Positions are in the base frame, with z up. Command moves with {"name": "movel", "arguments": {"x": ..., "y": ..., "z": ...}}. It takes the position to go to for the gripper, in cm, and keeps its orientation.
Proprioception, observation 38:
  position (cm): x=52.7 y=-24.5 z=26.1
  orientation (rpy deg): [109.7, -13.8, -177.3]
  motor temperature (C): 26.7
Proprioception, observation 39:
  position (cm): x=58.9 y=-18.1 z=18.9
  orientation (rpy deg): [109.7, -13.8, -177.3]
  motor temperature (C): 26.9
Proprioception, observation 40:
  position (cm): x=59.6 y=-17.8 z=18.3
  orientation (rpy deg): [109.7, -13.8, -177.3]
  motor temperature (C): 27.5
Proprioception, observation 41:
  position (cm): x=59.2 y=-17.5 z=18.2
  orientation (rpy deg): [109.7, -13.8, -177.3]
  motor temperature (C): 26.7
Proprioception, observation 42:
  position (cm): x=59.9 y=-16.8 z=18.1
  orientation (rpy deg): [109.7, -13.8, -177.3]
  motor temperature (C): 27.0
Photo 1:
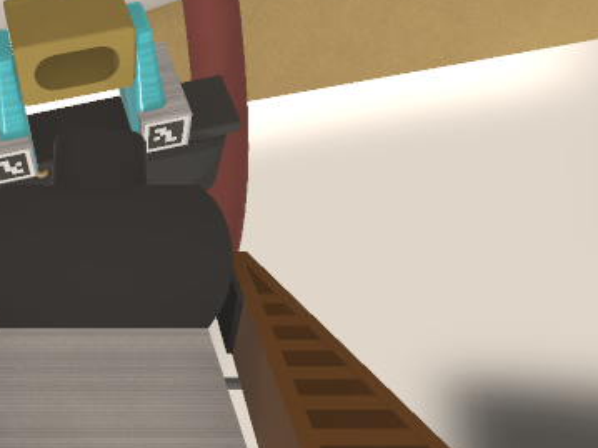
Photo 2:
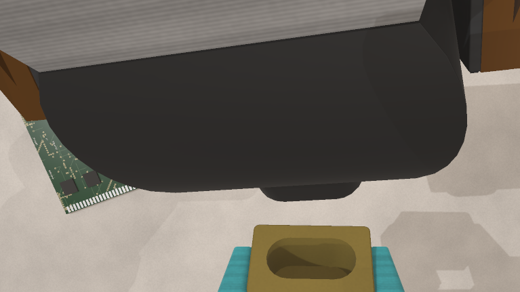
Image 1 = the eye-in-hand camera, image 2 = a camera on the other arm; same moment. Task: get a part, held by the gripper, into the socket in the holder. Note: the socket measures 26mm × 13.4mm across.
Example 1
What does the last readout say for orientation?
[109.7, -13.8, -177.3]
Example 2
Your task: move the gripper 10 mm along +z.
{"name": "movel", "arguments": {"x": 59.9, "y": -16.8, "z": 19.1}}
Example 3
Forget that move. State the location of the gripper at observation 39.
x=58.9 y=-18.1 z=18.9
